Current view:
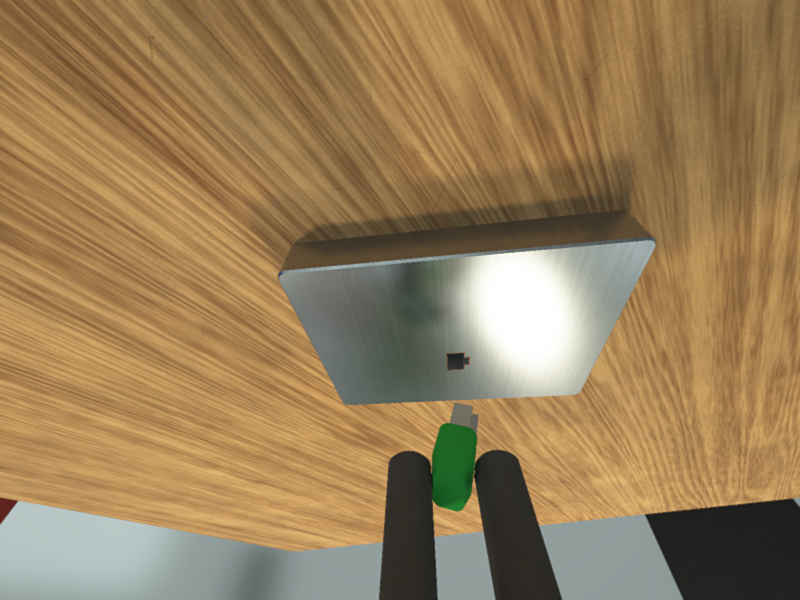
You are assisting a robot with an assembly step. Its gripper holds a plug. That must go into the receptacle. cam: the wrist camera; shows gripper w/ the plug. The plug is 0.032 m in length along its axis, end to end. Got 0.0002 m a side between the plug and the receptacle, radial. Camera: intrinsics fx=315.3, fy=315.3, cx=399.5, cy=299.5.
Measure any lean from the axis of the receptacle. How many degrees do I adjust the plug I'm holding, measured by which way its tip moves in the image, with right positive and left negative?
-12°
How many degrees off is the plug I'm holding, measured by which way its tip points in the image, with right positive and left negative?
12°
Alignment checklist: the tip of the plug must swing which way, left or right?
left
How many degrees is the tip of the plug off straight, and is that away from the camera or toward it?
28°, away from the camera
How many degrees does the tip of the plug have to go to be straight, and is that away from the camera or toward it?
28°, toward the camera
